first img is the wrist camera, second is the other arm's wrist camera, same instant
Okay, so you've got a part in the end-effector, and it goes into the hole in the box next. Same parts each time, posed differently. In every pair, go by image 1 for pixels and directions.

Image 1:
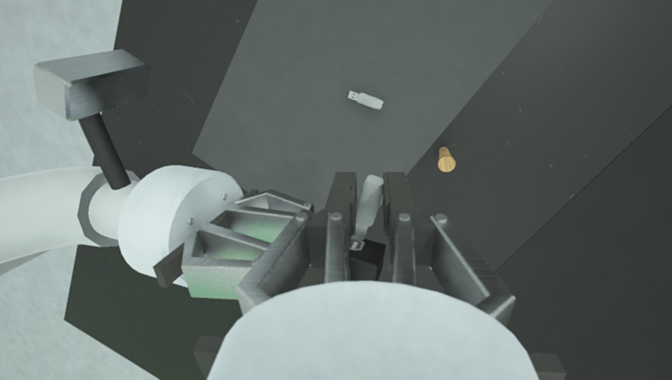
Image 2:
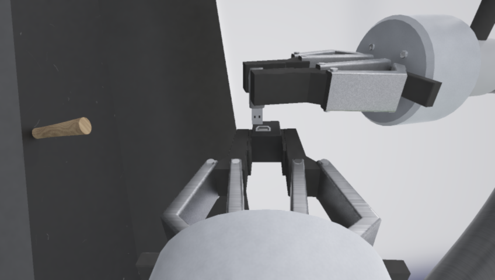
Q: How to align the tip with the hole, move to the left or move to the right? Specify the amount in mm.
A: 1.9 mm left
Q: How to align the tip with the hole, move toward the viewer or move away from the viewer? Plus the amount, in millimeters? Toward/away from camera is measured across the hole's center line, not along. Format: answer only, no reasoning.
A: 4.1 mm toward
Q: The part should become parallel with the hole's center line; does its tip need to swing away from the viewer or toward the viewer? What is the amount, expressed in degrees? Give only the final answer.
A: 2° toward
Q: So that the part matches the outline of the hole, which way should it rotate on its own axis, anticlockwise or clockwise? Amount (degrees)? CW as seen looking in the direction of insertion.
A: 3° clockwise
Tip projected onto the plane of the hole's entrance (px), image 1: (358, 240)
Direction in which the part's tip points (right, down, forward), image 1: [-0.19, 0.83, 0.53]
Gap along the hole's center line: 3.8 mm

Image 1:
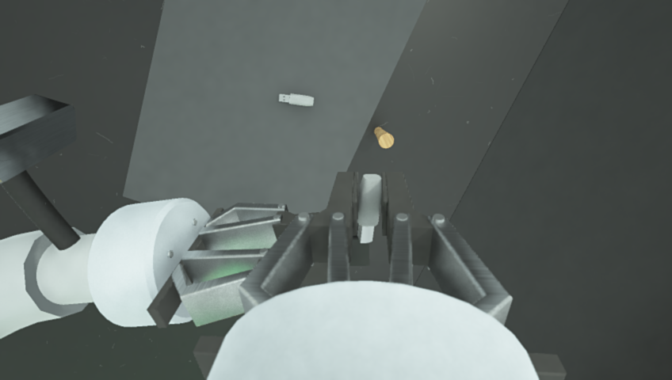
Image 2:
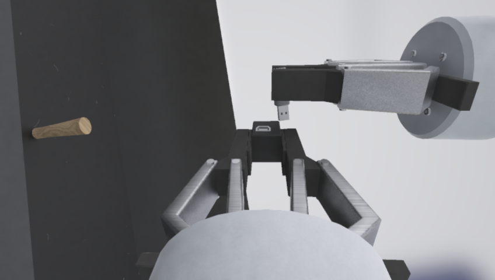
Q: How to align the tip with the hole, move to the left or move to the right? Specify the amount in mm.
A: 14.2 mm left
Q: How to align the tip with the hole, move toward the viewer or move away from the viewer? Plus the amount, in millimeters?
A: 16.6 mm away
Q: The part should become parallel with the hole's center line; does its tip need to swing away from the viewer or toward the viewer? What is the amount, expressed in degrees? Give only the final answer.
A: 5° away
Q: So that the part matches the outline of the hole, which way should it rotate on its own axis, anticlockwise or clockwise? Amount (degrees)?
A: 13° clockwise
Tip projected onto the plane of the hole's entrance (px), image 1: (364, 241)
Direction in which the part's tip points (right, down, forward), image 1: [-0.07, 0.91, 0.40]
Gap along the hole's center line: 1.5 mm

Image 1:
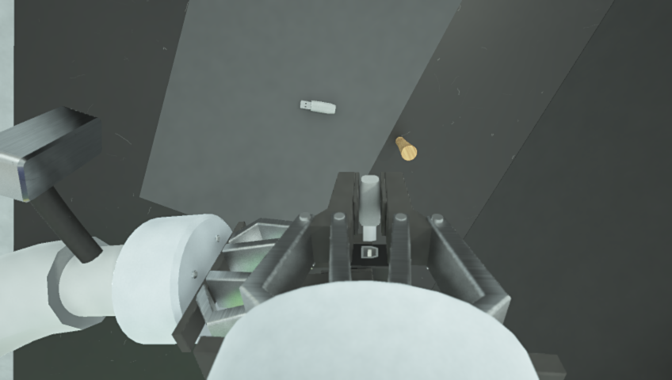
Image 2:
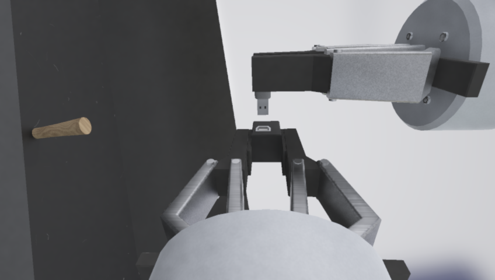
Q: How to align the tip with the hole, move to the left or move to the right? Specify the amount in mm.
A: 0.0 mm
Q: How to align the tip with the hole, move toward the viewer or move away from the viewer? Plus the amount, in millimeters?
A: 0.0 mm
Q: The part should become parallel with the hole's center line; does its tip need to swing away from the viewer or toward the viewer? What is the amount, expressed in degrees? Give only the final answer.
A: 0°
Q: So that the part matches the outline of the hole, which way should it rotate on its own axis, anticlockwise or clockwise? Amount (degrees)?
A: 0°
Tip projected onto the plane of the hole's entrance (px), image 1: (369, 252)
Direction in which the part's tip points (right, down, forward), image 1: [0.05, 0.87, 0.50]
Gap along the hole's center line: 11.7 mm

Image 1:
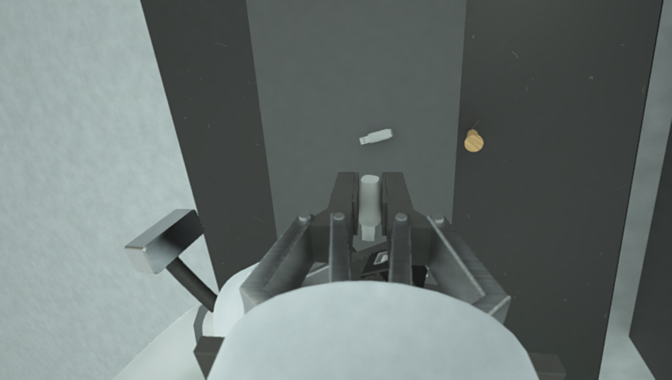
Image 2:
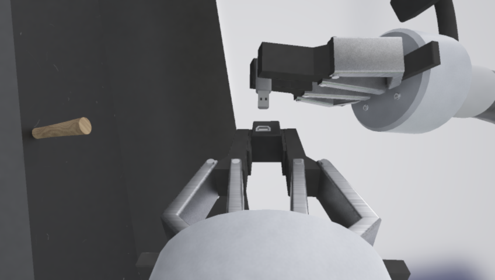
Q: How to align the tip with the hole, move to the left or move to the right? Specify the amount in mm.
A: 0.2 mm right
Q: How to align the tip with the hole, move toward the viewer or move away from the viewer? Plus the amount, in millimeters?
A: 0.2 mm away
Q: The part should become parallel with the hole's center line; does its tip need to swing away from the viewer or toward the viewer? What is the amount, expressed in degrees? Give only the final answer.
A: 20° toward
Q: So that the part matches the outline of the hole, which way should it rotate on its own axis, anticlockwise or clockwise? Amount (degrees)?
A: 2° clockwise
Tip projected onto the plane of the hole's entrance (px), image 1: (382, 257)
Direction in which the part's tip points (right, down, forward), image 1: [0.05, 0.87, 0.50]
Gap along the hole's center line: 15.9 mm

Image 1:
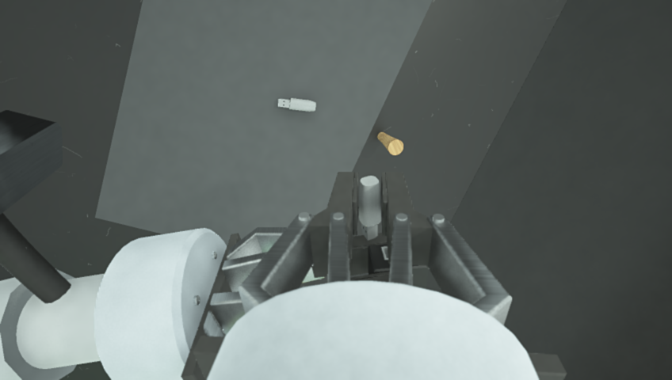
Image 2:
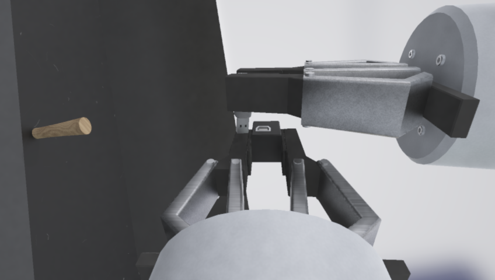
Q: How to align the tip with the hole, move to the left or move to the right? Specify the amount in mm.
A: 13.0 mm right
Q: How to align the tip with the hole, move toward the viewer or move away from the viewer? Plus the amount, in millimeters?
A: 12.8 mm toward
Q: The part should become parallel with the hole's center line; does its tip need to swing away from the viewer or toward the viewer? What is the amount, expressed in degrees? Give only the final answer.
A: 6° toward
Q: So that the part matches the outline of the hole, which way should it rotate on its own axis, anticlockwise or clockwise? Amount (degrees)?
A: 17° clockwise
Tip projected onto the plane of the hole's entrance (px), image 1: (370, 237)
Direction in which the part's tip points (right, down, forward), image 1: [0.07, 0.81, 0.58]
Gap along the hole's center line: 2.0 mm
